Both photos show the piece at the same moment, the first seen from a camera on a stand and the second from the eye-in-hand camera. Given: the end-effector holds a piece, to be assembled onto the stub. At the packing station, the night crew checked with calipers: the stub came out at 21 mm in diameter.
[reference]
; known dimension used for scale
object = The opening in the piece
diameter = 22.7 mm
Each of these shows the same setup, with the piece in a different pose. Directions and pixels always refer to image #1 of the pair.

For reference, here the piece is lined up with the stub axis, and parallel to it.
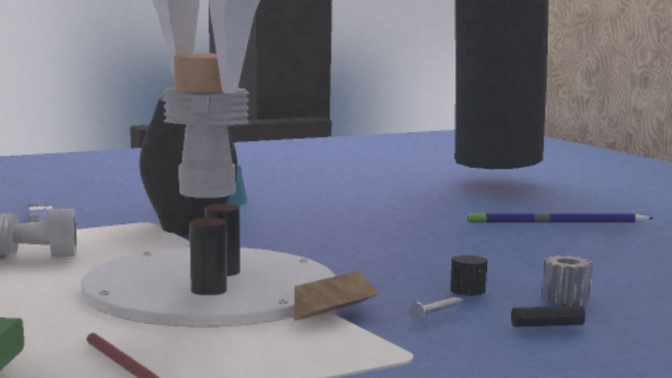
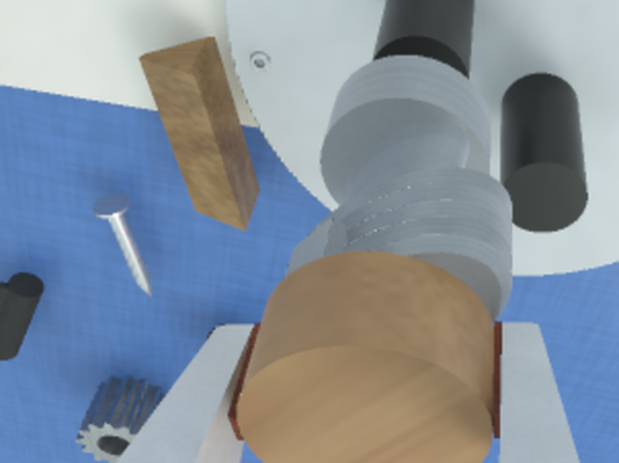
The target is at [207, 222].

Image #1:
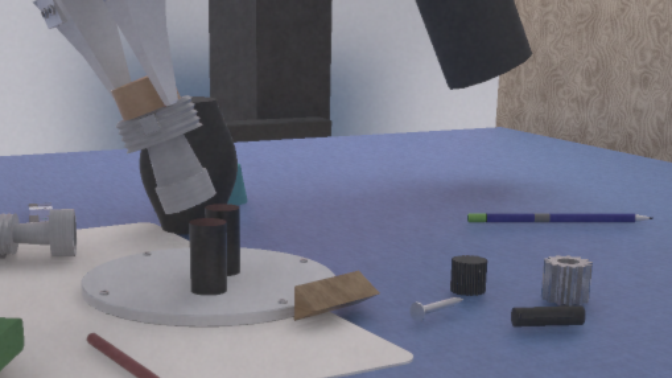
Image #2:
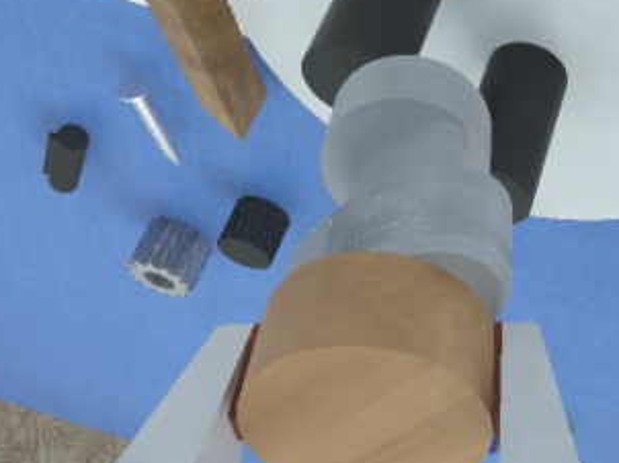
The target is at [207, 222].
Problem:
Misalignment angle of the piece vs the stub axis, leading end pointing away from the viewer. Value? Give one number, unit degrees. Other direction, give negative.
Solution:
-2

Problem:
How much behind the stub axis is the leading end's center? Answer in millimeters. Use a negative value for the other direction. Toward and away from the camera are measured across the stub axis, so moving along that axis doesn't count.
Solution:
12.7

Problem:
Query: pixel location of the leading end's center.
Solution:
[190, 203]

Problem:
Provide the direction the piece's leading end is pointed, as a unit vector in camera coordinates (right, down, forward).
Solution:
[0.36, 0.89, 0.28]

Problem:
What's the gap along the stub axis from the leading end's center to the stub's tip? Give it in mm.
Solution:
8.3 mm

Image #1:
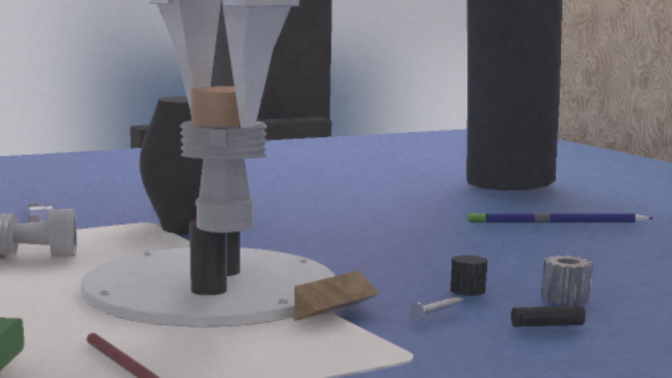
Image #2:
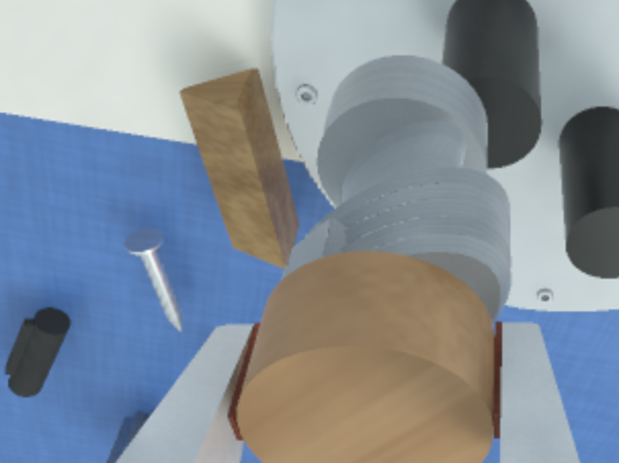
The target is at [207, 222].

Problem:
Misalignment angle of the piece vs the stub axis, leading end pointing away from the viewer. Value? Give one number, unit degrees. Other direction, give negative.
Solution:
-1

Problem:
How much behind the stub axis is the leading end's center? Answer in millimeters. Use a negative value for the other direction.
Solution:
-12.5

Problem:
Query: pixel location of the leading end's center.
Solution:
[225, 226]

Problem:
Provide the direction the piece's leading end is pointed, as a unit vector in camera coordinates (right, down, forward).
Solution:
[0.00, 0.95, 0.31]

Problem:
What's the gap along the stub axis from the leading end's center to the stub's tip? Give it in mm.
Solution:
0.3 mm
